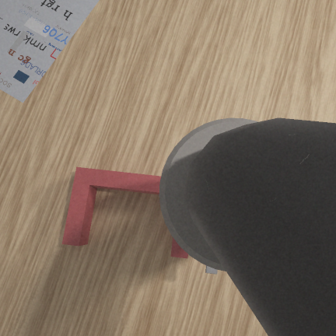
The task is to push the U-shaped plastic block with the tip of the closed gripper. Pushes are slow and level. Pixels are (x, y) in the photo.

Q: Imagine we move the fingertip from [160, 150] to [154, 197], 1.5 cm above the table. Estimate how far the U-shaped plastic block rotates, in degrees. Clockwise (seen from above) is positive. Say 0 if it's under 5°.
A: 16
